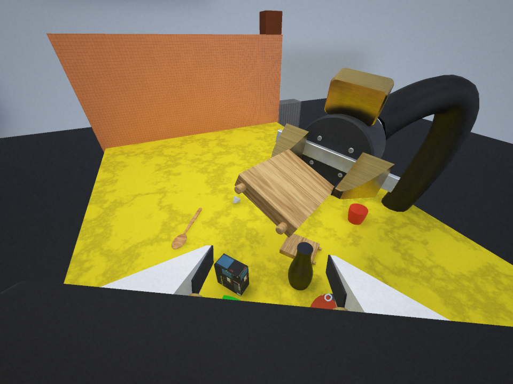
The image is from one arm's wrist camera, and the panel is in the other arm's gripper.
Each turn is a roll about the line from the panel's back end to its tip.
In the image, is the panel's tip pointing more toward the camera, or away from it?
Toward

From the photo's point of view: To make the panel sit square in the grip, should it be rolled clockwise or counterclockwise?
Counterclockwise

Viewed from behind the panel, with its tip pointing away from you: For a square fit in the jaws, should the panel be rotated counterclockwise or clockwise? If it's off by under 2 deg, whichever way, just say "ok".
Clockwise

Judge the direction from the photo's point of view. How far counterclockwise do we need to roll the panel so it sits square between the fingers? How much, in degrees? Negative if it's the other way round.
16.4
